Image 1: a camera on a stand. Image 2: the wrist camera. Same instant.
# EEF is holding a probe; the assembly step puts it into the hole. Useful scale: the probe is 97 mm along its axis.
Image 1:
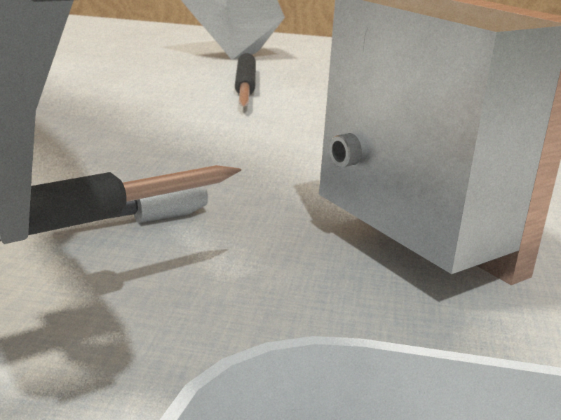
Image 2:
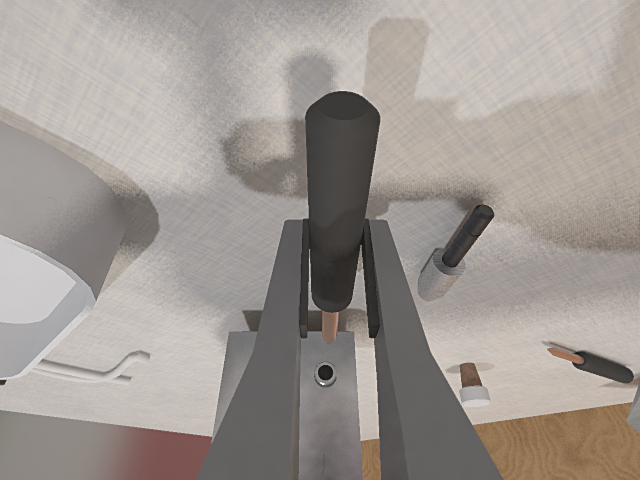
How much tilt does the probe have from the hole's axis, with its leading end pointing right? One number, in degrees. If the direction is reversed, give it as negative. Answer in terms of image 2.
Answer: 0
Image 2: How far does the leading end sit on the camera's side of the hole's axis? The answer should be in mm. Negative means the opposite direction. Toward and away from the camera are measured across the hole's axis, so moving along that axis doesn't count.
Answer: 0
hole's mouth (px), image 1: (338, 151)
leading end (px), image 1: (240, 169)
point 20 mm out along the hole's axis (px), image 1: (285, 161)
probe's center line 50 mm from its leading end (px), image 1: (67, 203)
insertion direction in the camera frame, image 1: [0.83, -0.20, 0.52]
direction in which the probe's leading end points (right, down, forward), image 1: [0.83, -0.20, 0.52]
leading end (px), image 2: (328, 343)
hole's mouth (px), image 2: (325, 372)
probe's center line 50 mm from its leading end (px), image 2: (333, 271)
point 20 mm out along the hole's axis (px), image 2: (326, 357)
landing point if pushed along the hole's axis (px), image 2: (327, 372)
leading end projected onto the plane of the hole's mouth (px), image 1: (337, 150)
